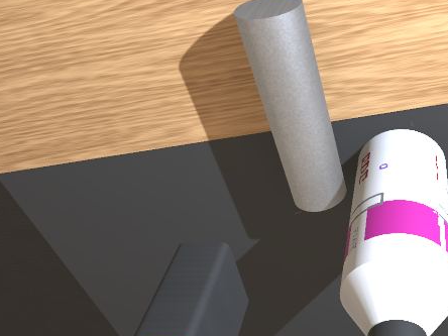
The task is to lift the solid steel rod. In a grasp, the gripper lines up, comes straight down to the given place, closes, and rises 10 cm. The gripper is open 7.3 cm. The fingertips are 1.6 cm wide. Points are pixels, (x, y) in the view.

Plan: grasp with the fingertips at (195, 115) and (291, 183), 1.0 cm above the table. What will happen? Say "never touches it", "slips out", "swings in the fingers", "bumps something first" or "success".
bumps something first
